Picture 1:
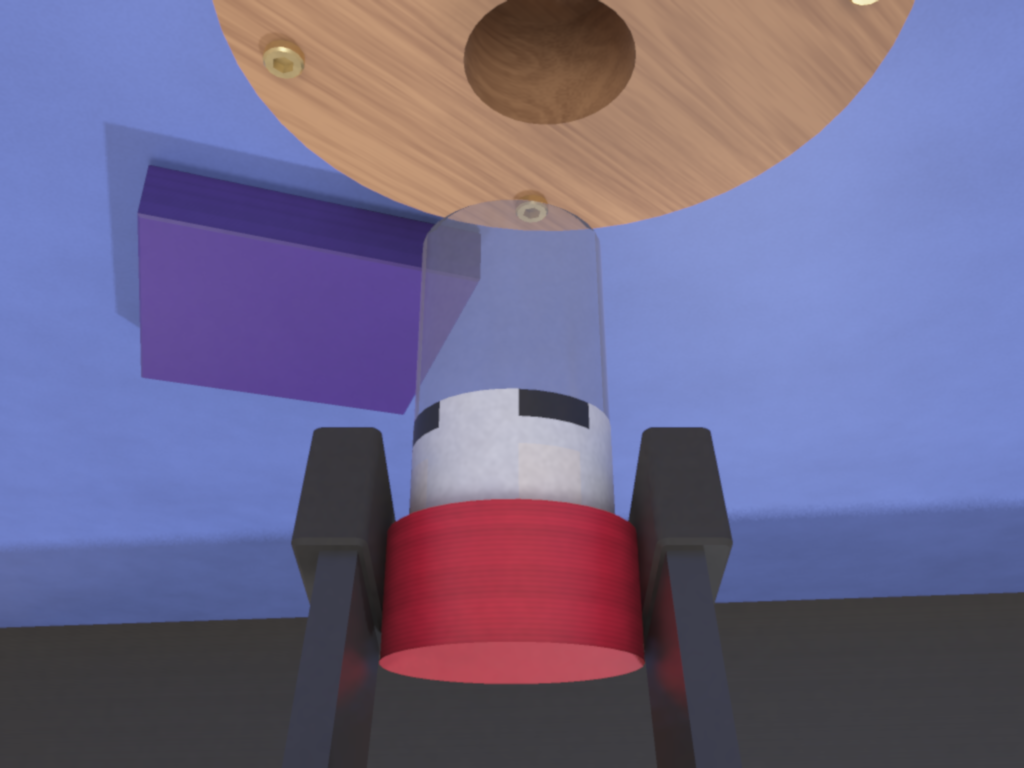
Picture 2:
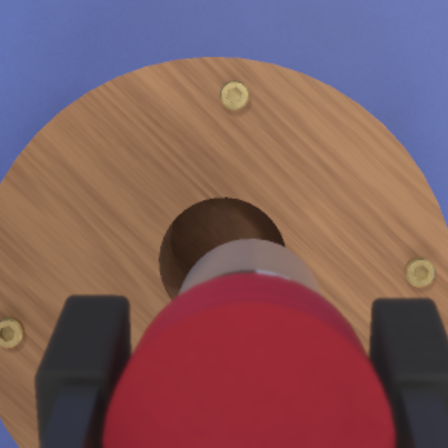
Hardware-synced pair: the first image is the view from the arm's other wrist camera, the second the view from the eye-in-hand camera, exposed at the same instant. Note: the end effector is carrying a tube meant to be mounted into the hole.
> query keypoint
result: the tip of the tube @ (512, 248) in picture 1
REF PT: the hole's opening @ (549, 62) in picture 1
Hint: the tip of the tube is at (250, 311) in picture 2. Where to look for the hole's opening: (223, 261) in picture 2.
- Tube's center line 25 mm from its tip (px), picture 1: (512, 417)
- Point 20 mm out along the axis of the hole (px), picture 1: (552, 163)
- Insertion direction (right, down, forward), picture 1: [-0.01, -0.89, 0.46]
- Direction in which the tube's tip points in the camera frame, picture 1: [0.00, -0.90, 0.44]
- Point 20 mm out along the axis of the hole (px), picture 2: (218, 285)
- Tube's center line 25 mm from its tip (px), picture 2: (250, 357)
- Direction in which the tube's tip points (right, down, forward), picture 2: [0.00, 0.03, 1.00]
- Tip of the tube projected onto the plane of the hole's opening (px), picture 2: (252, 263)
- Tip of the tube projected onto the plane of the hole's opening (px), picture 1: (510, 61)

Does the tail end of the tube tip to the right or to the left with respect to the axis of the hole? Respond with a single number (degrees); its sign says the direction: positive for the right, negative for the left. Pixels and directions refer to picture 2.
0

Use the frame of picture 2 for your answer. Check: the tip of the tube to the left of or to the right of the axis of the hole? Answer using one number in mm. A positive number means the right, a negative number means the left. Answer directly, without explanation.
6.0

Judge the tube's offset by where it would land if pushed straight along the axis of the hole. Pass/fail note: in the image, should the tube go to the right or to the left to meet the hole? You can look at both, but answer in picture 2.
To the left

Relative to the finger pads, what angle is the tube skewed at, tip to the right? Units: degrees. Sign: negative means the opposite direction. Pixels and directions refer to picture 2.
0

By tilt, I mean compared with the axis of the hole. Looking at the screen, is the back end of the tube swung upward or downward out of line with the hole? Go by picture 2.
upward

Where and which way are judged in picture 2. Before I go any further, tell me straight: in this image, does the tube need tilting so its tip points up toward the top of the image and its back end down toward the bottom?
Yes
